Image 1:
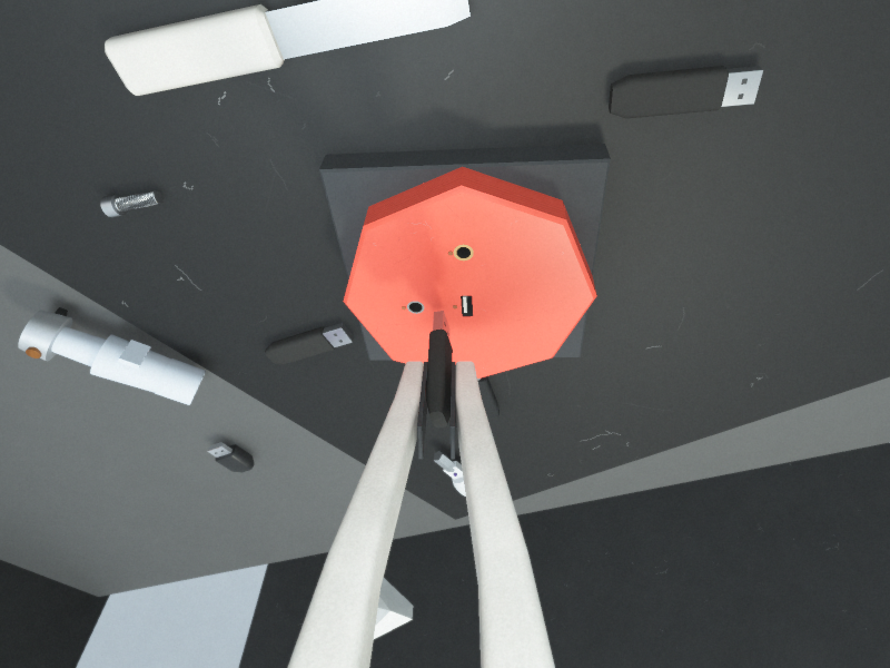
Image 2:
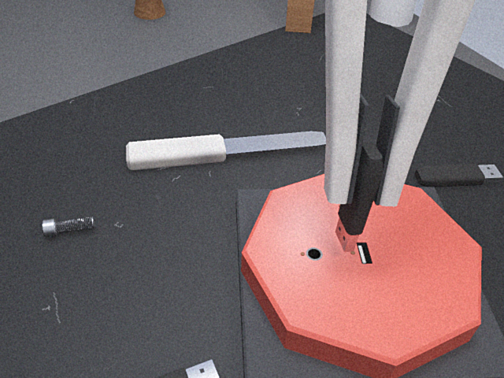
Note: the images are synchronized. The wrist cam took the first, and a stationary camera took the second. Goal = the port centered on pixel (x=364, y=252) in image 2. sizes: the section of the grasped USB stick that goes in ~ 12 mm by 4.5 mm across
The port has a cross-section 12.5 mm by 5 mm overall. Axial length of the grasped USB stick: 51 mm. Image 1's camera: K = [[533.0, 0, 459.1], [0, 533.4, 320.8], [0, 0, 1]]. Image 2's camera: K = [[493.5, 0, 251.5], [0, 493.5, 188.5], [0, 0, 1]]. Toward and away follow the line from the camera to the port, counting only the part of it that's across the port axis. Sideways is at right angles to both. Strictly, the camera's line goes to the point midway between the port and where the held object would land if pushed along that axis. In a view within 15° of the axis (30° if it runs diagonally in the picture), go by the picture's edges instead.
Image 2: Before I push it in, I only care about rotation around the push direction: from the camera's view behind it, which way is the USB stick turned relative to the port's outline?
Counterclockwise
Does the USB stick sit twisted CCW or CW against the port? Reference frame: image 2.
It sits twisted 10° CCW.
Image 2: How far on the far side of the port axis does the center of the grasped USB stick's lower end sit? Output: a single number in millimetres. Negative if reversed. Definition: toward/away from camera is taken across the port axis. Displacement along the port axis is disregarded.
-4.5
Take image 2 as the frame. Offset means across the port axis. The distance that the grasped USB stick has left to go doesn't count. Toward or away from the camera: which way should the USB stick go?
Away from the camera
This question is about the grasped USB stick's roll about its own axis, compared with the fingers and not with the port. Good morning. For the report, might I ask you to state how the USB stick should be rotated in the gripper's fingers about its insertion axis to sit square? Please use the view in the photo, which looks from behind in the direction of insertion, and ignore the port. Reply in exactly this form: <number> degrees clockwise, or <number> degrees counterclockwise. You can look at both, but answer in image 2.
13 degrees clockwise
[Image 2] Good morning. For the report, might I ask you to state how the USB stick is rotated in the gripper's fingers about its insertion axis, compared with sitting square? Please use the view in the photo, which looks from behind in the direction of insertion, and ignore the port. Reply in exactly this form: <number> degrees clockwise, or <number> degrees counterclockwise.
13 degrees counterclockwise
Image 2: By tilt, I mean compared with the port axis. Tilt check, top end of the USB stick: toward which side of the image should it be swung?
Left
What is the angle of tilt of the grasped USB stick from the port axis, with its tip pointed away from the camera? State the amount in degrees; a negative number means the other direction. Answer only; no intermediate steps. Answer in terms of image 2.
-1
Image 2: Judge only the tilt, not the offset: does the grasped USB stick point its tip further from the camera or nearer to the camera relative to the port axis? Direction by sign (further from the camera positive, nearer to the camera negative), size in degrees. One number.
-1
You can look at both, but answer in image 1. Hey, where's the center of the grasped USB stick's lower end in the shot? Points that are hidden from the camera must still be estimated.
(441, 320)
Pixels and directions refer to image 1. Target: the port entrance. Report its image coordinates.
(467, 306)
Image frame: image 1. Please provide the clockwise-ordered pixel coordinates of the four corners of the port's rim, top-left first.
(460, 295), (472, 295), (473, 316), (462, 316)
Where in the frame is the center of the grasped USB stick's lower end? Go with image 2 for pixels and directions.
(344, 241)
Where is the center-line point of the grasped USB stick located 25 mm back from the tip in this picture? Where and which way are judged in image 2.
(356, 201)
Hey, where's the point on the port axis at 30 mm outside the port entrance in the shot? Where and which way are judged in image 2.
(378, 206)
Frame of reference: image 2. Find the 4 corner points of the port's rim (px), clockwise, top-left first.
(356, 242), (366, 242), (372, 263), (361, 264)
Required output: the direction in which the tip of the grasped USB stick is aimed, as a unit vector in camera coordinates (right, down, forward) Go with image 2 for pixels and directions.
[-0.07, 0.72, 0.69]
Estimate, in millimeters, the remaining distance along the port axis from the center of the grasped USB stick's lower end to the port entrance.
8.6 mm
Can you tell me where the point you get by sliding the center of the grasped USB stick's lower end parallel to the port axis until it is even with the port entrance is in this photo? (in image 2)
(341, 253)
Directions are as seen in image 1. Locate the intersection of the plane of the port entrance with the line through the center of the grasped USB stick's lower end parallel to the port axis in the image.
(442, 307)
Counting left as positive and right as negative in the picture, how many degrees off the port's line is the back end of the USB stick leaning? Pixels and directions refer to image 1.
-2°
